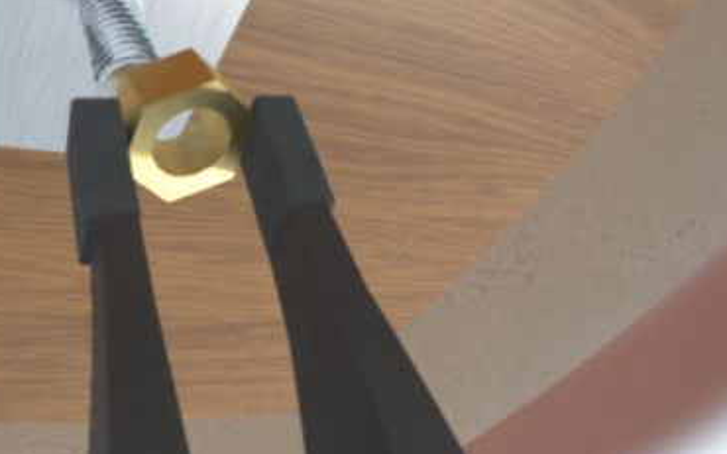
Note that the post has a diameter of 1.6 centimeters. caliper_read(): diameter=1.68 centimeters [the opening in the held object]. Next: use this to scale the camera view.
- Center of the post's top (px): (133, 87)
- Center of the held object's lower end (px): (169, 107)
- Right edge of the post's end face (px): (164, 77)
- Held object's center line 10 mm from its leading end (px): (185, 133)
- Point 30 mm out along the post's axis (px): (163, 192)
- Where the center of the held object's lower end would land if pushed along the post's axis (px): (162, 87)
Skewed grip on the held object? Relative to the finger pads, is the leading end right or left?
Left
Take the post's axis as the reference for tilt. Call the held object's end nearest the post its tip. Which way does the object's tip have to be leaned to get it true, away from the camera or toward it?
Toward
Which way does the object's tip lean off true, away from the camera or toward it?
Away
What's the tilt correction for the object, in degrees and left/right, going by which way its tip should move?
8.3° right
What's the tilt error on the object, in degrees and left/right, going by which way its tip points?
8.3° left
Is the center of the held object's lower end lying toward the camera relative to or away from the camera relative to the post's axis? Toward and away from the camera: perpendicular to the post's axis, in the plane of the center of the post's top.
Away
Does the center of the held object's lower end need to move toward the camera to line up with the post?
Yes
